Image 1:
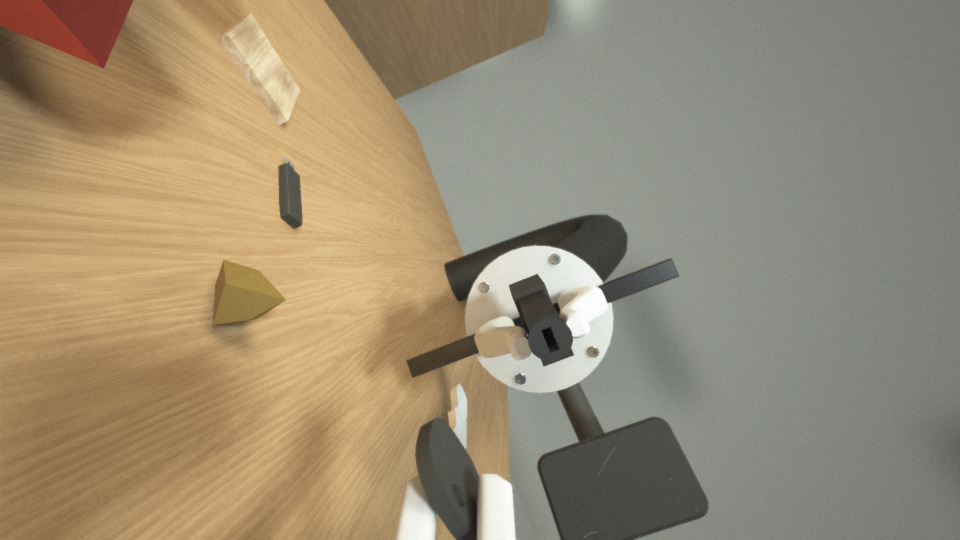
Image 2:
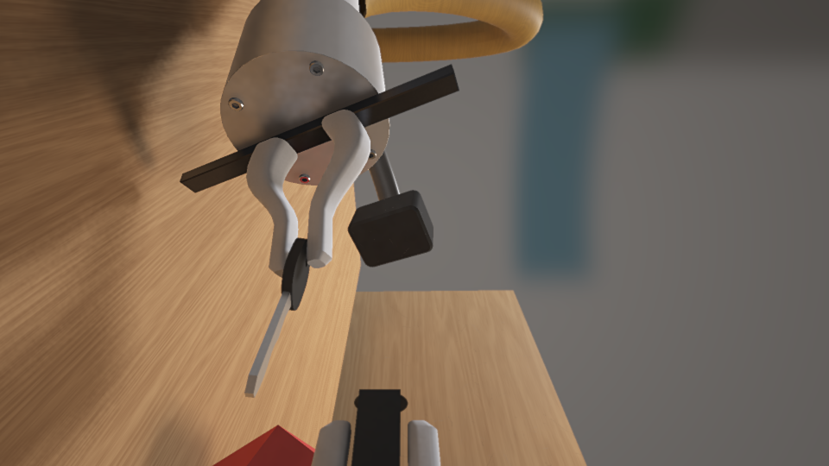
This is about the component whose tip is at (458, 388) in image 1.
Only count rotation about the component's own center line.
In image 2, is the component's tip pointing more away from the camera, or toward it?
Toward
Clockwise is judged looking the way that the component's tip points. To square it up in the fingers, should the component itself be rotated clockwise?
Yes
